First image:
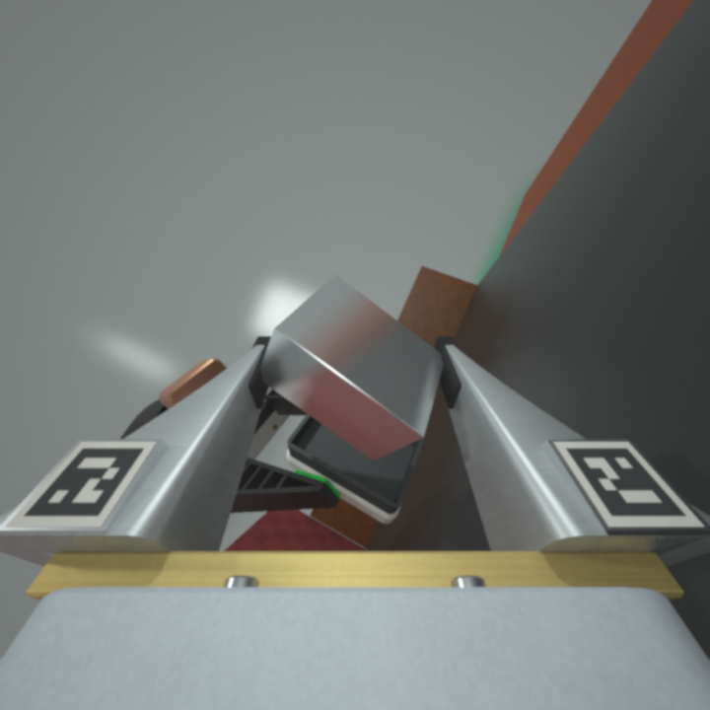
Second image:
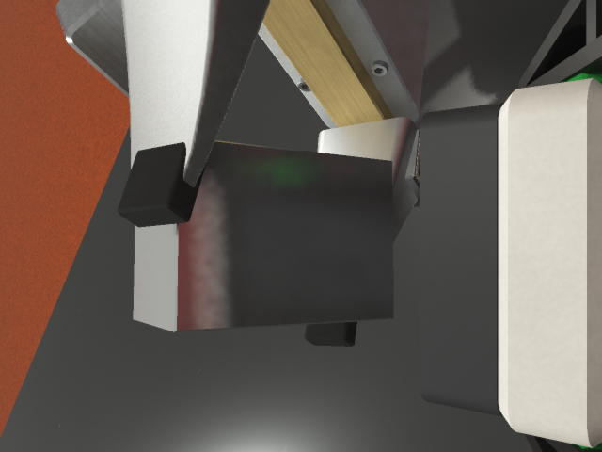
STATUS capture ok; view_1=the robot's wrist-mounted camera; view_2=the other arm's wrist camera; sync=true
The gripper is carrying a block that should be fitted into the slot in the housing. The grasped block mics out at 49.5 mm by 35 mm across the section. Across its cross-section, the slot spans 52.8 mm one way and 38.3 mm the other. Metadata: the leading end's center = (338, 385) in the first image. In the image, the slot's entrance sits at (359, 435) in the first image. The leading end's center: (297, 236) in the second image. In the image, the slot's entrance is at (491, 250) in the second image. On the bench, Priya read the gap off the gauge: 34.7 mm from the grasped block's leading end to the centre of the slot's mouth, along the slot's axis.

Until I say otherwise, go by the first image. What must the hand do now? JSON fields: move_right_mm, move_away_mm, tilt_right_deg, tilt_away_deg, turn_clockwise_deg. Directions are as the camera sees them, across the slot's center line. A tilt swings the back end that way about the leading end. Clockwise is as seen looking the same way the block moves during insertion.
{"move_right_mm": 12.4, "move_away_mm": -2.0, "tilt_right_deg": -21, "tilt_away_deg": 5, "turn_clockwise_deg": 3}

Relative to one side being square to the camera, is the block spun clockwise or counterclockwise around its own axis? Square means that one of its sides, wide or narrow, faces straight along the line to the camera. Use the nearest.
counterclockwise

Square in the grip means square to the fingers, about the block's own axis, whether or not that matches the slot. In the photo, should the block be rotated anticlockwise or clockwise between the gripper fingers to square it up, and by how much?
It should be rotated 27° anticlockwise between the fingers.

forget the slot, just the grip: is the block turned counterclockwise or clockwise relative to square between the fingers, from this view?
clockwise

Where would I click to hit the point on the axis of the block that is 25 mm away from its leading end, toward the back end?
(368, 350)

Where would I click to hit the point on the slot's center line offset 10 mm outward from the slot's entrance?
(362, 425)

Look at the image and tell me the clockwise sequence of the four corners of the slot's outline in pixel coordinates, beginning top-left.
(332, 384), (423, 429), (396, 503), (290, 442)

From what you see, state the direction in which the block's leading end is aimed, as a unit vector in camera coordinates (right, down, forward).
[-0.44, 0.52, 0.73]

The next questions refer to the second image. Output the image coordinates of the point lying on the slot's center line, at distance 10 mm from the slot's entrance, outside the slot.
(439, 249)

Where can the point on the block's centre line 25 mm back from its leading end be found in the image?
(243, 240)

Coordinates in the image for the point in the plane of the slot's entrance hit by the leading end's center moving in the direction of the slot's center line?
(464, 238)

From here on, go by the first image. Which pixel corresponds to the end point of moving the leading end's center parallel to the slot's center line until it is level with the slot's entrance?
(335, 427)

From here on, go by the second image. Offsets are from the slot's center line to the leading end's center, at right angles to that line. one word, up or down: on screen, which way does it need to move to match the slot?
down

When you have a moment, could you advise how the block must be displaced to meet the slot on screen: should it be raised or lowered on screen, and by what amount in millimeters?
Lowered, 2.0 mm
